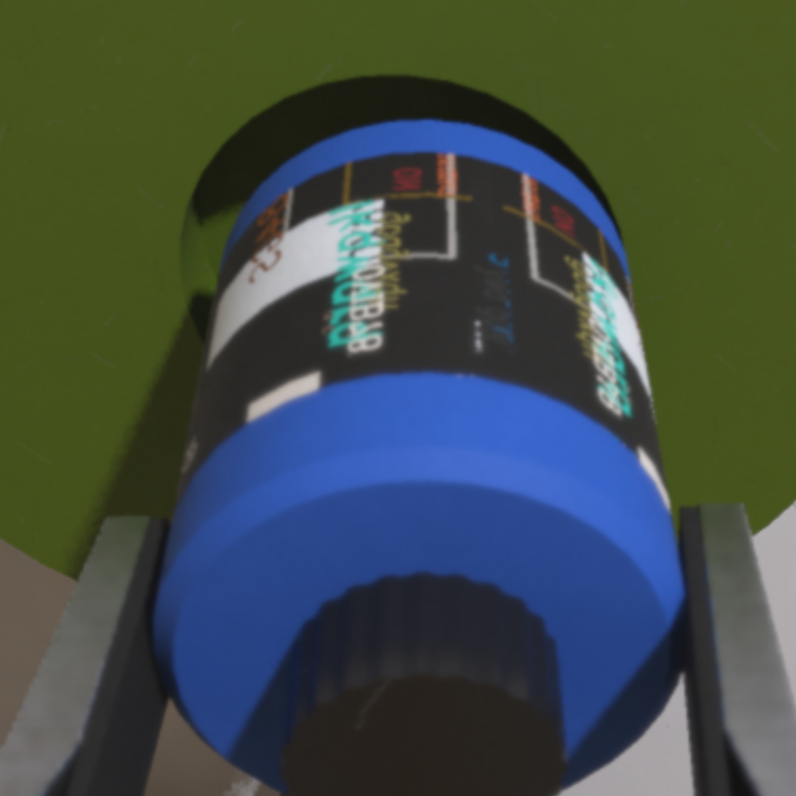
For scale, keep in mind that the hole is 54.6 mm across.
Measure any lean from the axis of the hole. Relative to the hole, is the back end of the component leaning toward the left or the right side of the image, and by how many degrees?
Toward the right side, 3 degrees

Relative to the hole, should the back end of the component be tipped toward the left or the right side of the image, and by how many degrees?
Toward the left side, 3 degrees

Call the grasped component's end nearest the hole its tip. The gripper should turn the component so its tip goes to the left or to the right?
So the tip goes to the right.

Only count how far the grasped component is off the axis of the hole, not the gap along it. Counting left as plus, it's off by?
-2.8 mm
